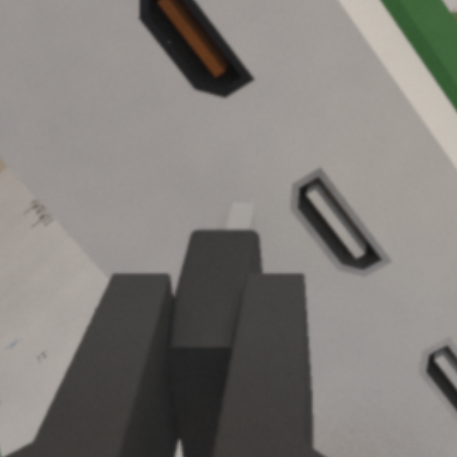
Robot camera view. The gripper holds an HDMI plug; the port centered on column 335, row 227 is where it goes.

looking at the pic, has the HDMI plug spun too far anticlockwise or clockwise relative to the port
clockwise

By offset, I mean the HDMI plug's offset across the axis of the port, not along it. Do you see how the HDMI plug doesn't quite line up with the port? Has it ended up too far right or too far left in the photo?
It's ended up too far left.

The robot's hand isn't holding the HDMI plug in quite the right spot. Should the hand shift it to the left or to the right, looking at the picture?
It should shift it to the right.

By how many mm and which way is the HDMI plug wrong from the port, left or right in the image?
11.0 mm left

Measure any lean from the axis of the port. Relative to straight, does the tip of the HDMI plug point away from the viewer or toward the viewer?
toward

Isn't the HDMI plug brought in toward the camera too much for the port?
No

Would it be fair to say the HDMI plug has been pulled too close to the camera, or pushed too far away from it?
pushed

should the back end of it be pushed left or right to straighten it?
left
